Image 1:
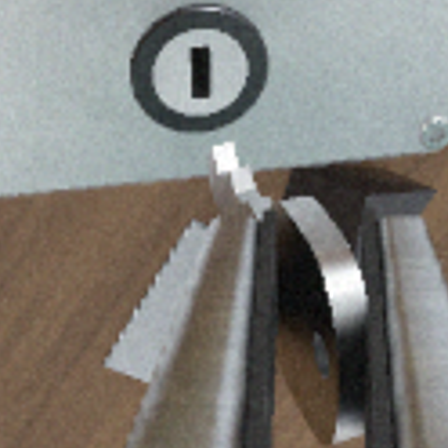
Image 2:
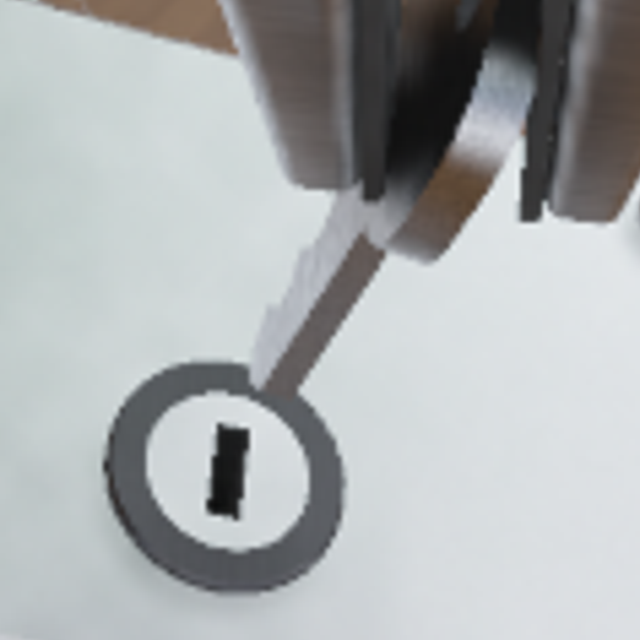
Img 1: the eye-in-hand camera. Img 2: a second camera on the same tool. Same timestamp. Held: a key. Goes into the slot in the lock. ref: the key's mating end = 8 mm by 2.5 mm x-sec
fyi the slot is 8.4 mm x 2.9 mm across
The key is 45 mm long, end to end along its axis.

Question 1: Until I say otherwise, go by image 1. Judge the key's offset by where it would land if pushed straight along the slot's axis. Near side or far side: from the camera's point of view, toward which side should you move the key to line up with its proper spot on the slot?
Near side

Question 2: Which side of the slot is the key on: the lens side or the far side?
the far side

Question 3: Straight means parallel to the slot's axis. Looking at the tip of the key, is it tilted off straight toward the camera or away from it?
Away

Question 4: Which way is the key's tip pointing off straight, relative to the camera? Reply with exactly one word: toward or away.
away

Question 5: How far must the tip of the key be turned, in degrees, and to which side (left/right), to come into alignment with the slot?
11 degrees, right

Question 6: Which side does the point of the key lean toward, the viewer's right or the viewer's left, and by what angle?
The viewer's left, 11°
